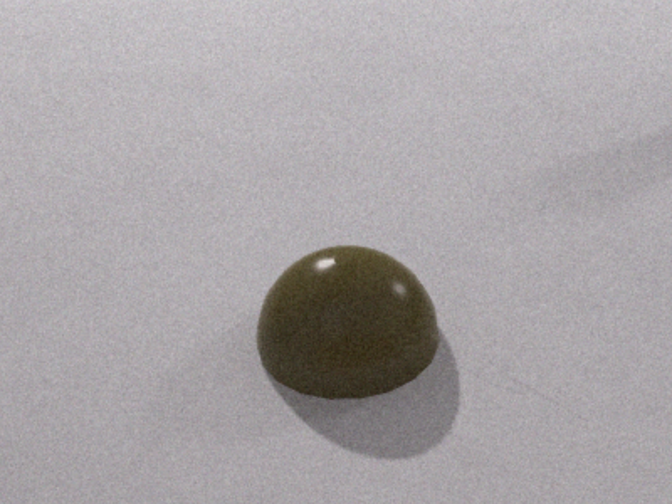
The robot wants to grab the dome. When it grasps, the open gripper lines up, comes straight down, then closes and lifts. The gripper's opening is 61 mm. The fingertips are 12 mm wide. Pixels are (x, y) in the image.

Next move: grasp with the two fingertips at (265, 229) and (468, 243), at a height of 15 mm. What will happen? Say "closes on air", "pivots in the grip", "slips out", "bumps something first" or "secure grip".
closes on air
